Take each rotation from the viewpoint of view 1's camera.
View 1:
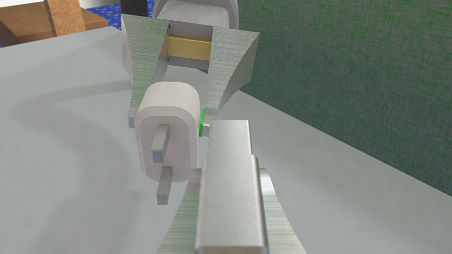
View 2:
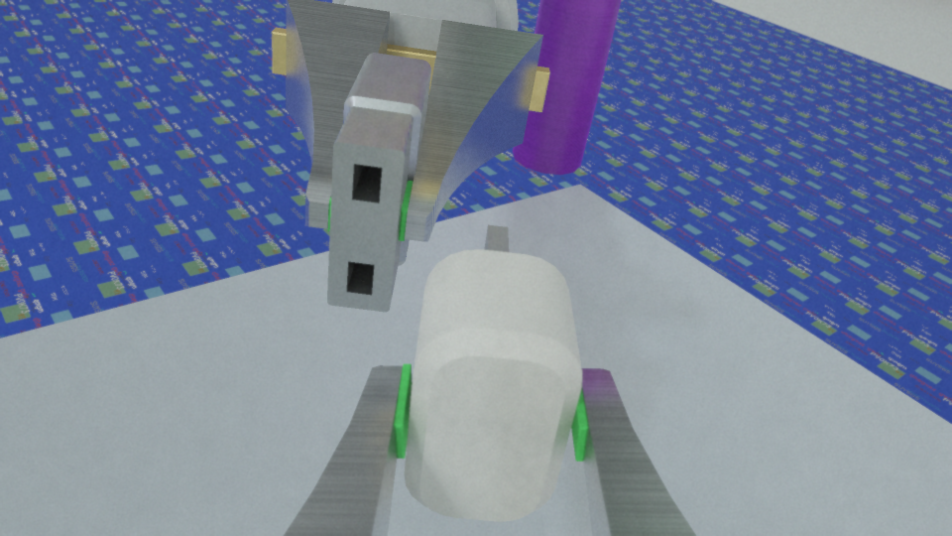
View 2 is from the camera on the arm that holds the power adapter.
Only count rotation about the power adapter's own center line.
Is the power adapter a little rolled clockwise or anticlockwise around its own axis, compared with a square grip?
anticlockwise
